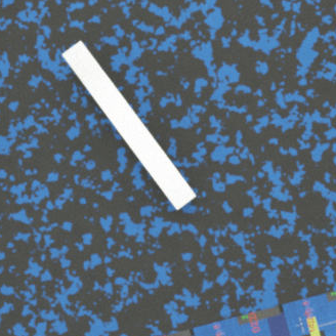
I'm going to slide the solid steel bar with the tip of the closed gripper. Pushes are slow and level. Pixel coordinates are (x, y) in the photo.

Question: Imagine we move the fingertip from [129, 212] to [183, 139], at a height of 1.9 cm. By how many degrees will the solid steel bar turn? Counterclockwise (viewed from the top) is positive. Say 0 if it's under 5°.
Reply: 33
